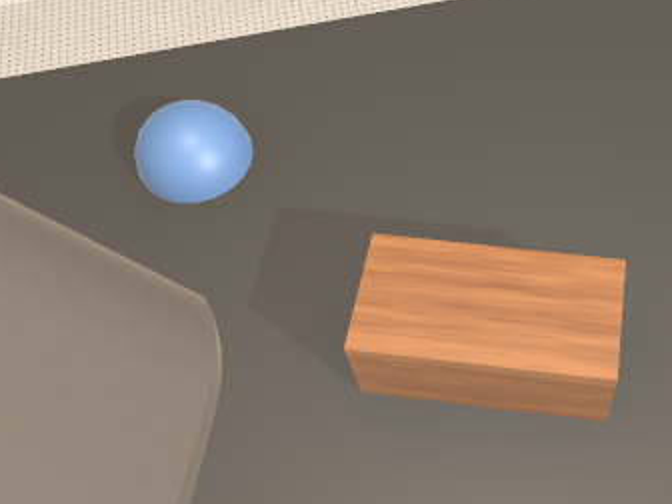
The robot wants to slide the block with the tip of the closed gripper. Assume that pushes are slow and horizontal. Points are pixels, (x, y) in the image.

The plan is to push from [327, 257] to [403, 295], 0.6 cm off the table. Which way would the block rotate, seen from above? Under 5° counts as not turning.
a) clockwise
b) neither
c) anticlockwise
b

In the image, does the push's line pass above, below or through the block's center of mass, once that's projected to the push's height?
Through it

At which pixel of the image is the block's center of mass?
[490, 328]

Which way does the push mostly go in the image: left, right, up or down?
right
